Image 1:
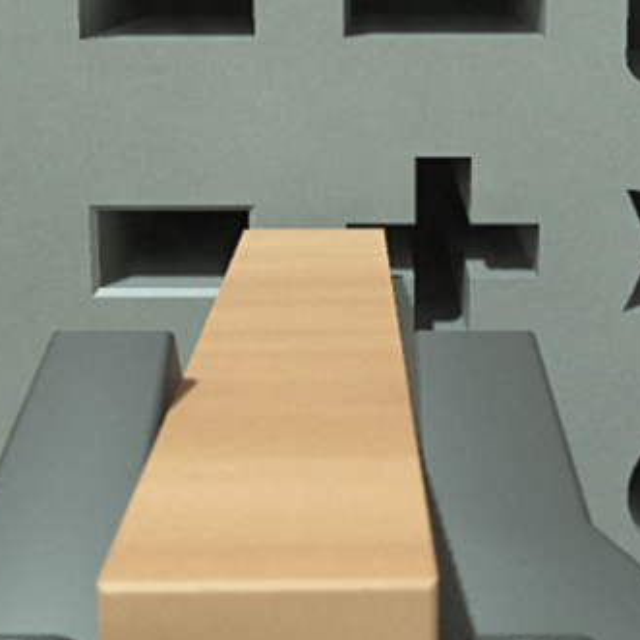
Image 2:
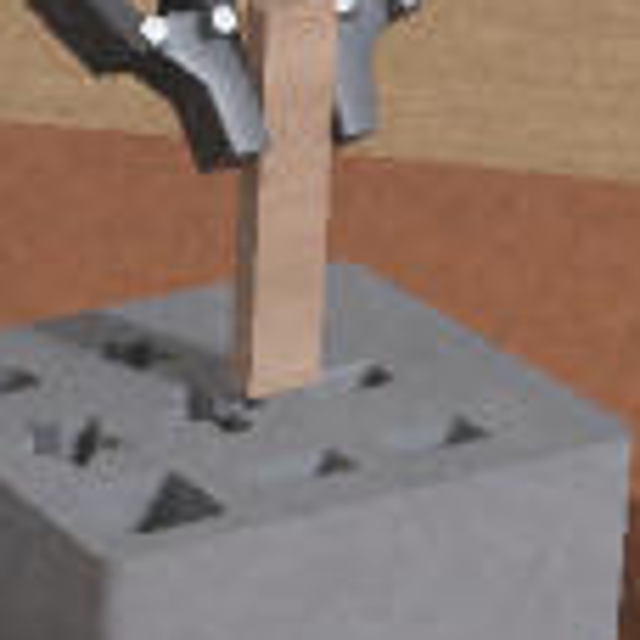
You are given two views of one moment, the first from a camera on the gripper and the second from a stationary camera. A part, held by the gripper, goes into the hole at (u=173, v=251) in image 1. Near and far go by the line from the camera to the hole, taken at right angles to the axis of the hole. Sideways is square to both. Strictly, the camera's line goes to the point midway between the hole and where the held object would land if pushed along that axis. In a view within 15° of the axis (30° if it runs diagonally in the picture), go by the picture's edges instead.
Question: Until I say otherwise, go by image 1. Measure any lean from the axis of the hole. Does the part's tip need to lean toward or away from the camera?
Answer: It needs to lean toward the camera.

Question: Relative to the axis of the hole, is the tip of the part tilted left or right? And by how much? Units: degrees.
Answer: 0°
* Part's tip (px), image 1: x=314, y=260
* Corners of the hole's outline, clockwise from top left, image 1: x=95, y=211, x=248, y=211, x=249, y=290, x=98, y=290
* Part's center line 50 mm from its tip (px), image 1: x=295, y=423
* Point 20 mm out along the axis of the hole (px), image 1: x=138, y=305
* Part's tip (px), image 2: x=274, y=384
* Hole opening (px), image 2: x=345, y=379
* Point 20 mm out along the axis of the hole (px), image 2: x=350, y=284
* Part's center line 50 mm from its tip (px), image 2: x=285, y=146
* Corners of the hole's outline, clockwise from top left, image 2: x=295, y=379, x=369, y=363, x=395, y=379, x=321, y=396
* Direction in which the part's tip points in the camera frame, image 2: [-0.03, 0.93, 0.36]
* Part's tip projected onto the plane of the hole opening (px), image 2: x=273, y=393
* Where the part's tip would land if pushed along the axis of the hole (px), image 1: x=315, y=256

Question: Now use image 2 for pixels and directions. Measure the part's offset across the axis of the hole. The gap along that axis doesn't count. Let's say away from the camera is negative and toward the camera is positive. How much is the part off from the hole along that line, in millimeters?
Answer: +9 mm

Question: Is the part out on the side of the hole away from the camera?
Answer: No
